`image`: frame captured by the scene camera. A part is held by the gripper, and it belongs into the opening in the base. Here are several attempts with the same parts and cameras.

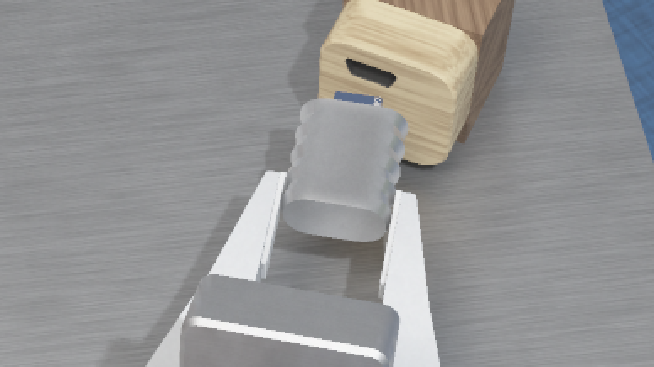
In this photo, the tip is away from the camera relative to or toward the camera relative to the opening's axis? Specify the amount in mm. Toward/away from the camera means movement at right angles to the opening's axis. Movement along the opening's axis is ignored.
away, 1.9 mm
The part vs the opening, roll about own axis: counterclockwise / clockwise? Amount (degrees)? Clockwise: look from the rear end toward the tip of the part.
clockwise, 1 deg
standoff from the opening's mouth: 10.7 mm

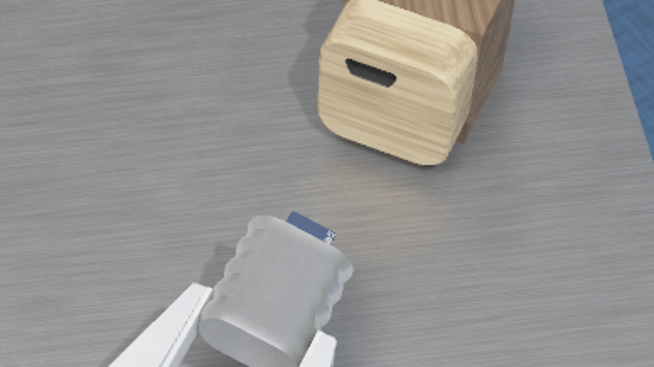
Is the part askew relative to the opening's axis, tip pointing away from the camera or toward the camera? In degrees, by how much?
0 deg
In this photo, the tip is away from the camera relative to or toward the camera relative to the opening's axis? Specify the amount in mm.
toward, 2.4 mm
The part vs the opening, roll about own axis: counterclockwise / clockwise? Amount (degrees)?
clockwise, 14 deg
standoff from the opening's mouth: 69.1 mm

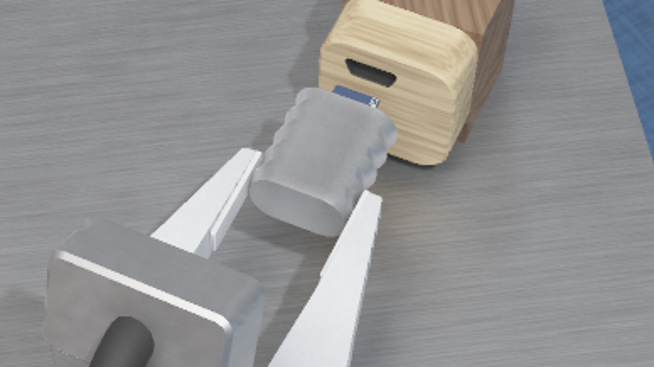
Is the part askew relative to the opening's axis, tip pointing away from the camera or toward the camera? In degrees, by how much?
0 deg
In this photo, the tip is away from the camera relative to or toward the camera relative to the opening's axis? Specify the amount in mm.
0.0 mm
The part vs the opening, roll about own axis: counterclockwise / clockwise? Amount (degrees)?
0 deg
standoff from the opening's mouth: 11.3 mm

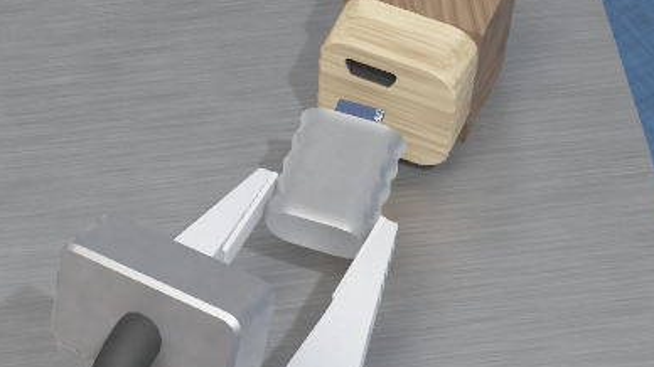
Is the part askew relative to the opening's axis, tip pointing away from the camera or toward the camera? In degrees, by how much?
toward, 5 deg
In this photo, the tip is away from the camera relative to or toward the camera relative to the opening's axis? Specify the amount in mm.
toward, 1.1 mm
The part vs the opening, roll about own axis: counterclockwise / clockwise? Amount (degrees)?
clockwise, 1 deg
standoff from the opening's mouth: 15.9 mm

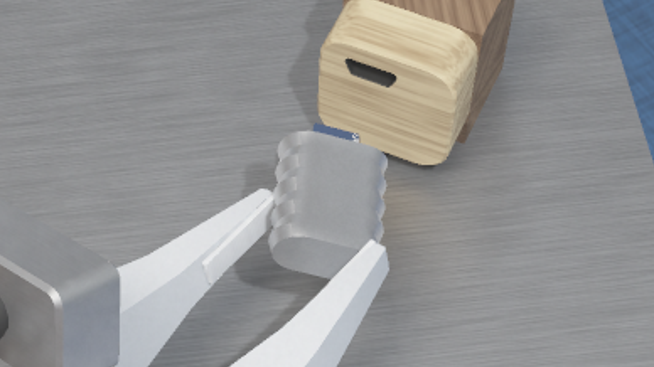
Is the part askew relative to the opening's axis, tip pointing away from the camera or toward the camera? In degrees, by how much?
away, 6 deg
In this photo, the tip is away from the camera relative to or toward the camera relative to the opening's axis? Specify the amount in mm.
toward, 1.3 mm
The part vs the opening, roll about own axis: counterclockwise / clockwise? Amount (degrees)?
clockwise, 17 deg
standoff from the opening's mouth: 30.8 mm

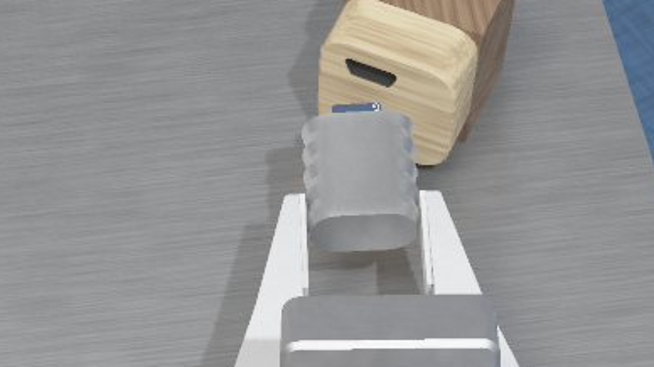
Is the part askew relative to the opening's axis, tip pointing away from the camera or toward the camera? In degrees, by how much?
away, 8 deg
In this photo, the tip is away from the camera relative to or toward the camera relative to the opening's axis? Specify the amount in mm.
toward, 5.3 mm
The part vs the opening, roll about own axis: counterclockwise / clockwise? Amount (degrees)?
counterclockwise, 3 deg
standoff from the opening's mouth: 20.1 mm

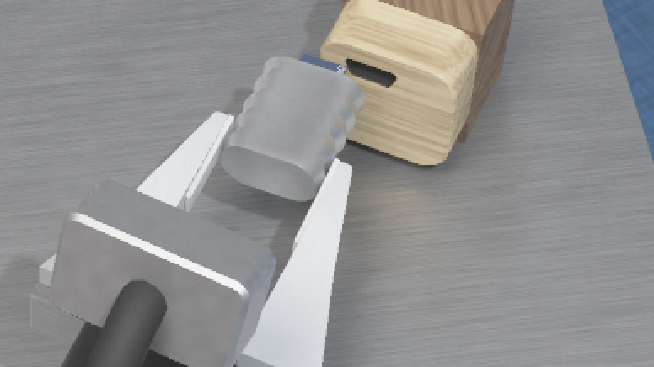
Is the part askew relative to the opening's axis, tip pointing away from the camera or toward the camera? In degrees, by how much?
away, 1 deg
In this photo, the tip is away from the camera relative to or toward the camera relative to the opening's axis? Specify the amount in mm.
away, 6.1 mm
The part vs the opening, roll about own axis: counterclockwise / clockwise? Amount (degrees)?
0 deg
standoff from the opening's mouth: 1.8 mm

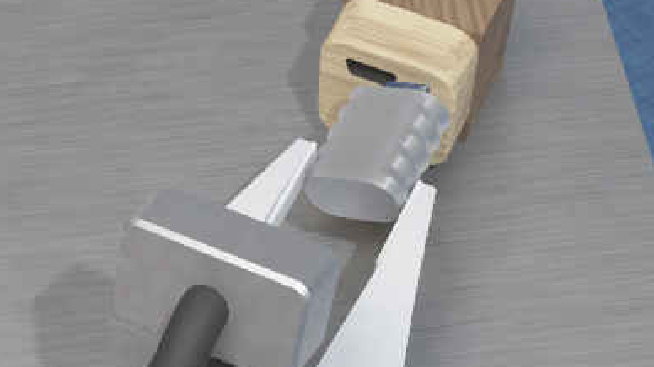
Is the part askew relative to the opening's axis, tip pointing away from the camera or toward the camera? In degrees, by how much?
0 deg
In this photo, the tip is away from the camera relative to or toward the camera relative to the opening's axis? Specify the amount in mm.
toward, 3.6 mm
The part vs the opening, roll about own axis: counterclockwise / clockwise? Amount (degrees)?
counterclockwise, 21 deg
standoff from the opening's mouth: 0.2 mm
